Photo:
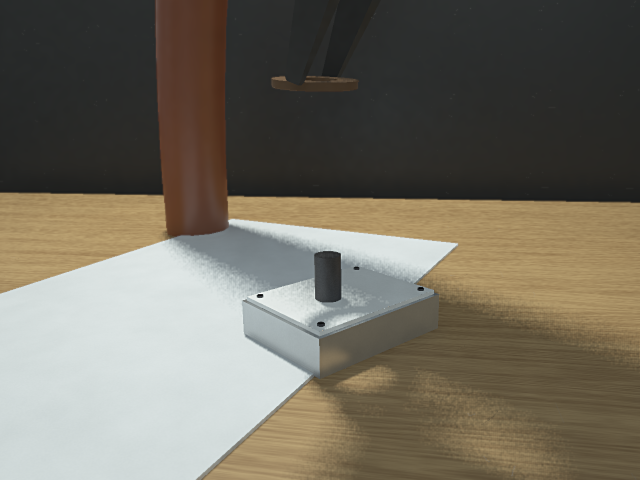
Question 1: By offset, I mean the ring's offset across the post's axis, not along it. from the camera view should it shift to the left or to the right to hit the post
to the right

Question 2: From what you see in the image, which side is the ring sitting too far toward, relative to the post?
The left

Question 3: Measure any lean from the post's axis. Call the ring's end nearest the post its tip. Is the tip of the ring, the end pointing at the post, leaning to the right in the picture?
No

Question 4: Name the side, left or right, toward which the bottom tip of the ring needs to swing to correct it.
right

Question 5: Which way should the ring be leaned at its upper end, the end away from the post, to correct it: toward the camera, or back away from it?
Back away from it

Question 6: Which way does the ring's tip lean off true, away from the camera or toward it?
Away

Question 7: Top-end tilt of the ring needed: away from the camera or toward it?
The top end needs tilting 6° away from the camera.
